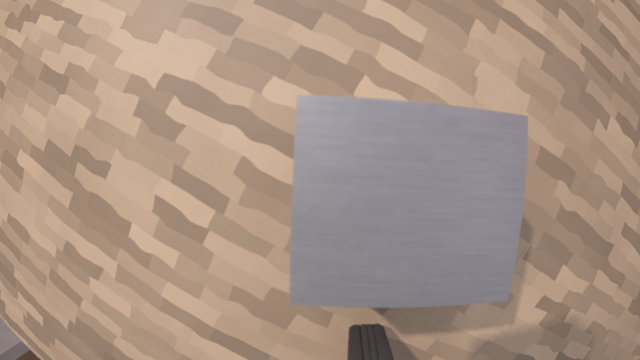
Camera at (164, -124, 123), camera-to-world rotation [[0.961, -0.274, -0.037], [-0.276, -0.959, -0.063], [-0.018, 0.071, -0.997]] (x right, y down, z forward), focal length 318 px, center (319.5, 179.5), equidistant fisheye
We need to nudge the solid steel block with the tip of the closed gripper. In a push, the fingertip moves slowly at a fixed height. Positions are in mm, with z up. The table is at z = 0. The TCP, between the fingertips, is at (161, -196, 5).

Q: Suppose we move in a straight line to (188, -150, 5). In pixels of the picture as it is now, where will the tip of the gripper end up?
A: (406, 204)

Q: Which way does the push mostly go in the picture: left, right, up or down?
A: up

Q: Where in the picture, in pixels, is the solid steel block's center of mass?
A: (392, 194)

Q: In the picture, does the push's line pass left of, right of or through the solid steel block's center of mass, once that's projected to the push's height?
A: Right of it

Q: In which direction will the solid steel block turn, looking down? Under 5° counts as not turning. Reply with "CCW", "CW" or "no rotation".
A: CCW
